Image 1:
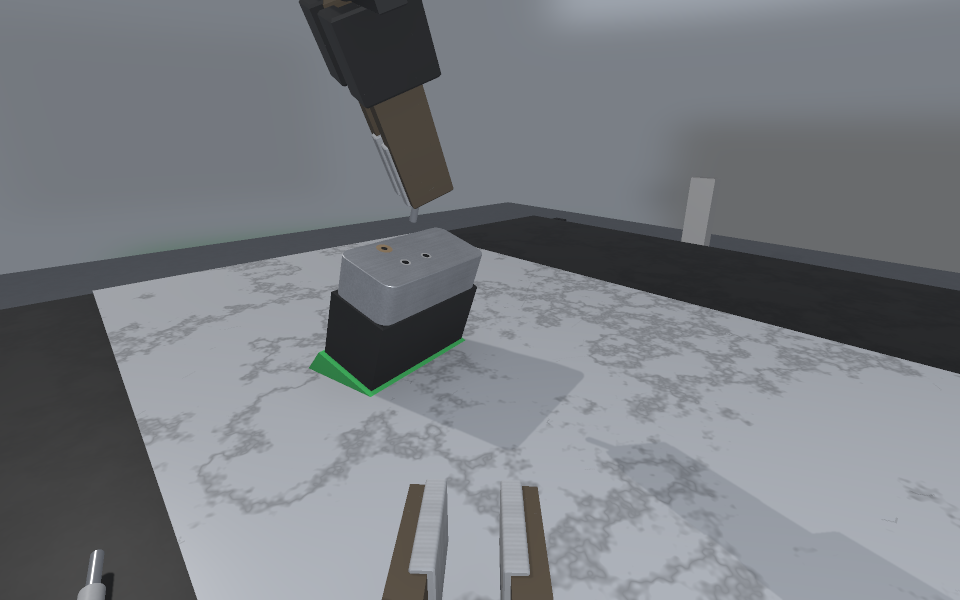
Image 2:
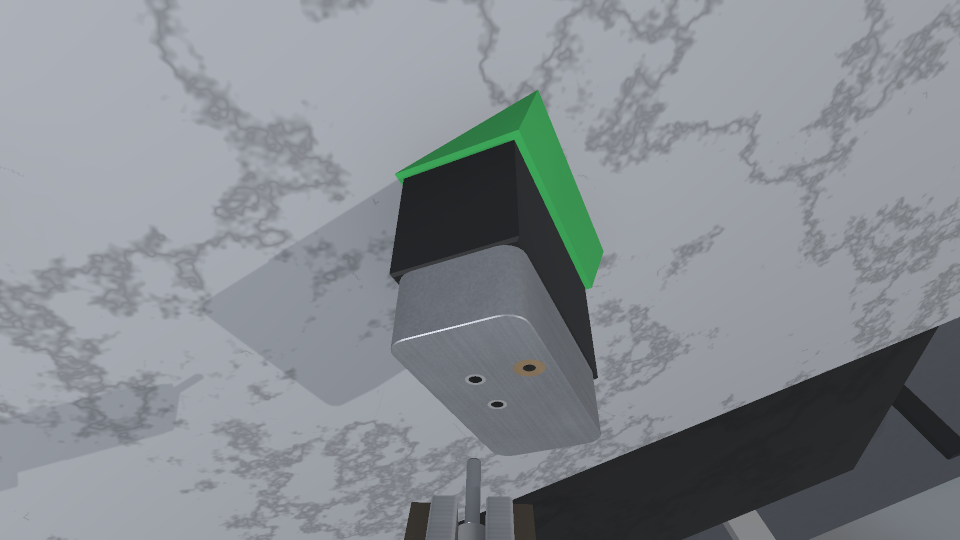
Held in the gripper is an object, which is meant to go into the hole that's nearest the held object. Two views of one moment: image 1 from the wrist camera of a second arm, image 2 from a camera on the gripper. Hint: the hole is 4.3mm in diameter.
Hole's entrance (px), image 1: [405, 262]
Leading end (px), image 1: [412, 221]
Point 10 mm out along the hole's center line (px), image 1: [408, 247]
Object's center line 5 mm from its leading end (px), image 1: [414, 213]
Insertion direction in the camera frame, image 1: [-0.26, 0.82, 0.51]
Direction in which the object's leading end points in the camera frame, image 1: [-0.26, 0.81, 0.52]
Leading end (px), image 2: [474, 459]
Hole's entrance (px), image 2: [475, 379]
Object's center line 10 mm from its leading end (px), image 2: [473, 496]
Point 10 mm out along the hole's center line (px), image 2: [474, 409]
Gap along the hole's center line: 25.9 mm
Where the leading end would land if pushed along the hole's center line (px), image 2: [475, 378]
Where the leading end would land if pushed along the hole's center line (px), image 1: [404, 262]

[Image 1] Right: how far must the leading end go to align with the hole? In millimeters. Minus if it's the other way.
+0.6
